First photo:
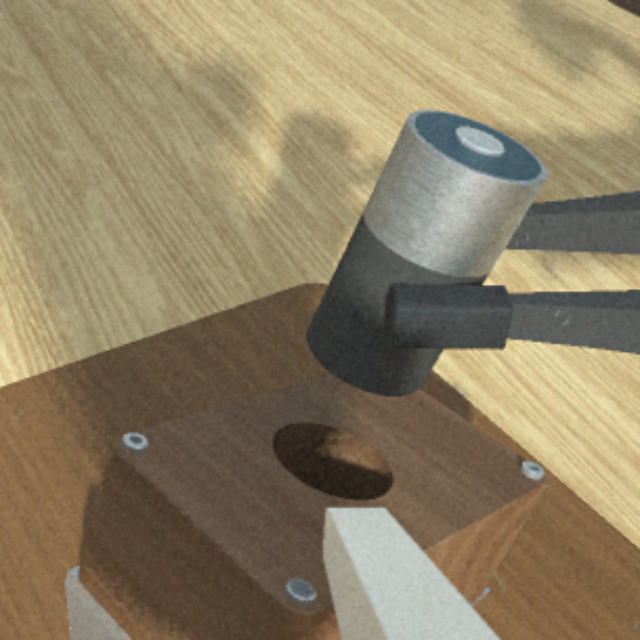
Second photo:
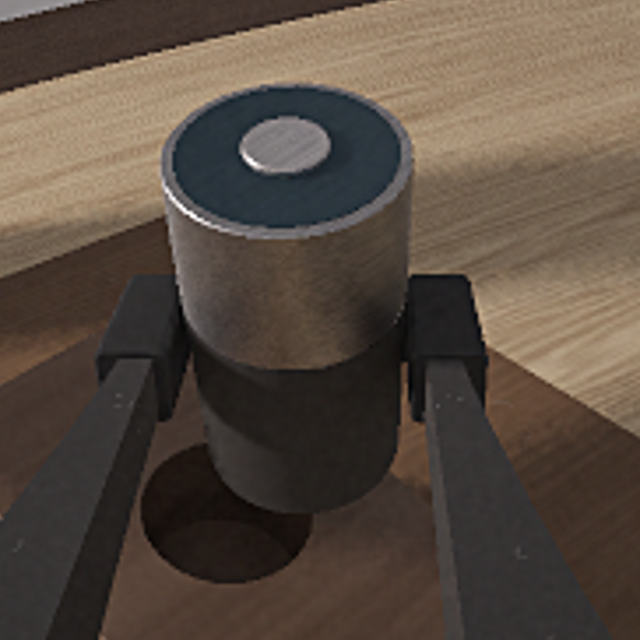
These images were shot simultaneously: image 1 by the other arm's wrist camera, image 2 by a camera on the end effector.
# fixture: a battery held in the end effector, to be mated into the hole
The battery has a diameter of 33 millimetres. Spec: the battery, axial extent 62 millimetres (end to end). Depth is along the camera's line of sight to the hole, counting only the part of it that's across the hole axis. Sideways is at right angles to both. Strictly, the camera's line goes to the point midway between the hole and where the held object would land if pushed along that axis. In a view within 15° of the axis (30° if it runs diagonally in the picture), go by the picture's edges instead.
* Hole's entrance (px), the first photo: x=332, y=459
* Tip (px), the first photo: x=365, y=355
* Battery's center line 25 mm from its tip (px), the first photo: x=406, y=277
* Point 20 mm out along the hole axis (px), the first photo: x=359, y=397
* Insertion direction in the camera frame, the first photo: [-0.24, 0.82, 0.52]
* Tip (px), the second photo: x=303, y=434
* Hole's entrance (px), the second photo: x=226, y=509
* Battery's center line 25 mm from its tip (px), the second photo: x=297, y=338
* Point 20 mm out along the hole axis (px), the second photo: x=231, y=446
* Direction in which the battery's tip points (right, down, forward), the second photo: [0.00, 0.72, 0.69]
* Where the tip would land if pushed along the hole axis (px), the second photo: x=290, y=517
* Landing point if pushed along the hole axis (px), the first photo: x=331, y=434
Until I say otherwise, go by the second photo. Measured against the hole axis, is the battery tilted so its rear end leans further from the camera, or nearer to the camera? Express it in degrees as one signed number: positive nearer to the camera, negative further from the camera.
2.8
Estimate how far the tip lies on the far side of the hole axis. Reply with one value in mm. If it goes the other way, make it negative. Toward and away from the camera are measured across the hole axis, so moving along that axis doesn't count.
0
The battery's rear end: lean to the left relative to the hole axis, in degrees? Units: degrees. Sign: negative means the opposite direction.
7.7
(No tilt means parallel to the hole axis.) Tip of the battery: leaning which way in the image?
Right
